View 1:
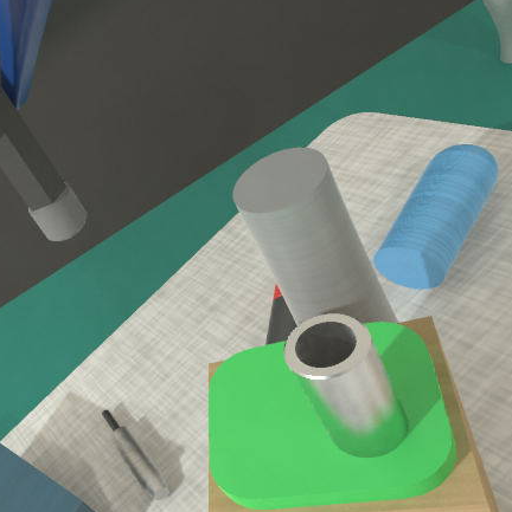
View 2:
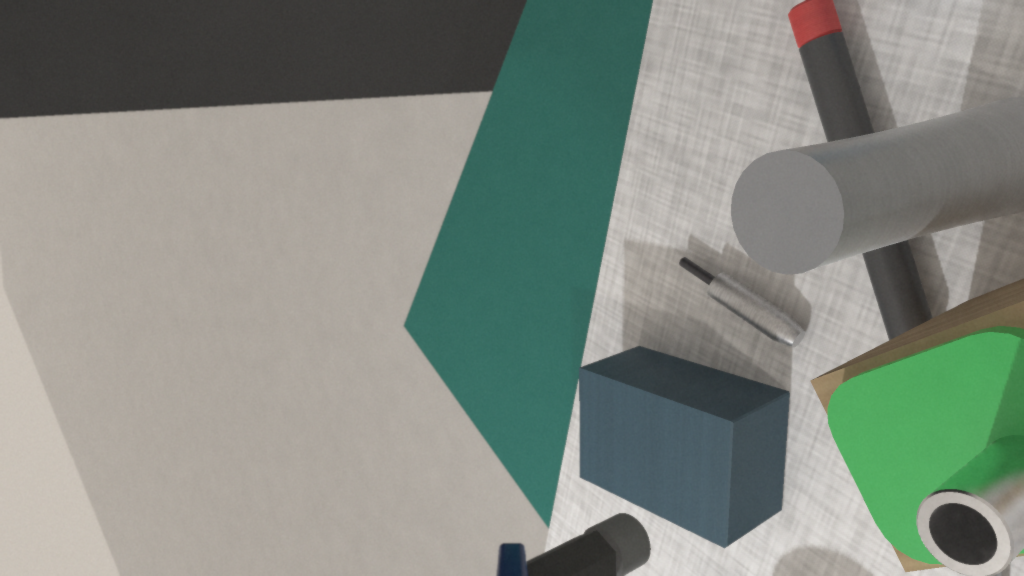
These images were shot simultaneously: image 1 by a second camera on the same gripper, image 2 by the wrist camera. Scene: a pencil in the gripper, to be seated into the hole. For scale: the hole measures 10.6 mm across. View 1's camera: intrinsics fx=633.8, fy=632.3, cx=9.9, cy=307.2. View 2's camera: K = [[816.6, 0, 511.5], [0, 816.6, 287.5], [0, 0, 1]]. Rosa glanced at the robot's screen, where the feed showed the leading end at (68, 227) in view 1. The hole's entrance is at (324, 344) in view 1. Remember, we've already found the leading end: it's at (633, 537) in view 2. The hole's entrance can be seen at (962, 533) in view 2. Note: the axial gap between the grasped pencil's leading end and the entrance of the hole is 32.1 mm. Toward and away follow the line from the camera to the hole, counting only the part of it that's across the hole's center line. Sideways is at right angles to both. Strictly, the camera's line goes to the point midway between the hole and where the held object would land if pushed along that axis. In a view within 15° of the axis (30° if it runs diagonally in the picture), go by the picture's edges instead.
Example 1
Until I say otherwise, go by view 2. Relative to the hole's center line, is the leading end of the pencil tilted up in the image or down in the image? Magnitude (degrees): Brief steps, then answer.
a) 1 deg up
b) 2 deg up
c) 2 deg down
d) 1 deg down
Leading end at (633, 537)
10 mm back along its center line: (595, 557)
If it were straight, that would be at (595, 559)
The difference has a component of 1.6 px up in the image
At about 6.06 px/mm, that's 1.6 / 6.06 = 0.3 mm
Its back end leans asin(0.3 / 10) = 2° that way, so its leading end points down in the image
Answer: c

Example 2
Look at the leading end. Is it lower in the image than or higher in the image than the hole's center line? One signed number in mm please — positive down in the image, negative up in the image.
-29.8

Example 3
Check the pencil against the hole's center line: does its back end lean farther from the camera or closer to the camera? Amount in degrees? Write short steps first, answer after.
Leading end at (633, 537)
10 mm back along its center line: (595, 557)
If it were straight, that would be at (595, 559)
The difference has a component of 1.4 px closer to the camera
At about 3.59 px/mm, that's 1.4 / 3.59 = 0.4 mm
Its back end leans asin(0.4 / 10) = 2° that way, so its leading end points farther from the camera
Answer: 2 deg closer

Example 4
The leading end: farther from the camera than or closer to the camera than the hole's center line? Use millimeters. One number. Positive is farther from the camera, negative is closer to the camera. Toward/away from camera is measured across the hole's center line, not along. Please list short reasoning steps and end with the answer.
View 2: leading end at (633, 537), hole at (962, 533)
View 1: leading end at (68, 227), hole at (324, 344)
Let g be the gap along the axis, d the offset away from view 2's camera, and s the offset downward in view 2
s ≈ -29.8 mm
In view 2 it looks 39.7 mm out along the axis: 0.55 g + 0.82 d + 0.14 s = 39.7
In view 1 it looks 41.7 mm out along the axis: 0.64 g - 0.05 d - 0.77 s = 41.7
Solving: g = 31.8 mm, d = 32.2 mm
Answer: +32.2
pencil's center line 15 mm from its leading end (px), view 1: (31, 173)
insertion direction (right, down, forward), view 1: [0.57, 0.62, 0.54]
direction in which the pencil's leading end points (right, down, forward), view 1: [0.54, 0.65, 0.53]
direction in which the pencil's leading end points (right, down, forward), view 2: [0.75, -0.15, 0.64]
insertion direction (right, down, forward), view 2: [0.75, -0.19, 0.63]
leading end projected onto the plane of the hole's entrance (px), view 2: (735, 477)
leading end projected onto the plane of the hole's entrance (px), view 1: (139, 319)
